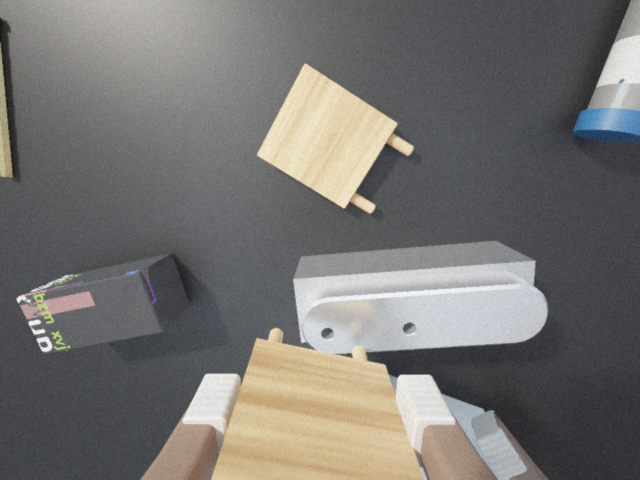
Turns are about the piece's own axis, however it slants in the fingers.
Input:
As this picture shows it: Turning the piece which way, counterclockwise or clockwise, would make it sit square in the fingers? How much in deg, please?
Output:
Counterclockwise, 13°

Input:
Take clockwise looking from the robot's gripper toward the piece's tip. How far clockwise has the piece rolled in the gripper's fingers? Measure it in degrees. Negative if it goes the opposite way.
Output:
+13
